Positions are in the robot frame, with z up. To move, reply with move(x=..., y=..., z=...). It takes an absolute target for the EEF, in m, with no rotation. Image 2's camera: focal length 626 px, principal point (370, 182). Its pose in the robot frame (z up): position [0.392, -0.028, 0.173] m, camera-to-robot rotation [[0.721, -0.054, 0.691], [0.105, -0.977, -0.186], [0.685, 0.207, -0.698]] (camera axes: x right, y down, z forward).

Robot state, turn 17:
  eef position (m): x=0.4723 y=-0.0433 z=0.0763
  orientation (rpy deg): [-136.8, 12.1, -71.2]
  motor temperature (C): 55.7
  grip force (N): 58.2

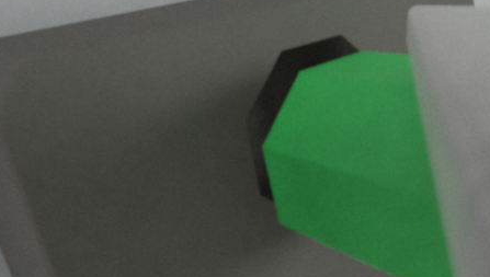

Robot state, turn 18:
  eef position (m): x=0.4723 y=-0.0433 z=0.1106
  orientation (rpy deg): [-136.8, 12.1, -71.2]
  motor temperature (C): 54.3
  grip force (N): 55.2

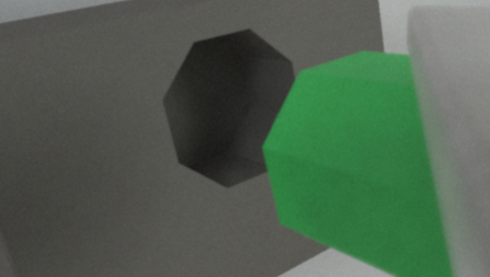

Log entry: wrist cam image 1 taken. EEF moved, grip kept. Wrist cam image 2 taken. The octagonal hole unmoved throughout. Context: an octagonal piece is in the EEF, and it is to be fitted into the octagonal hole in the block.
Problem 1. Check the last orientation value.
[-136.8, 12.1, -71.2]

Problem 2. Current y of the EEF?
-0.0433
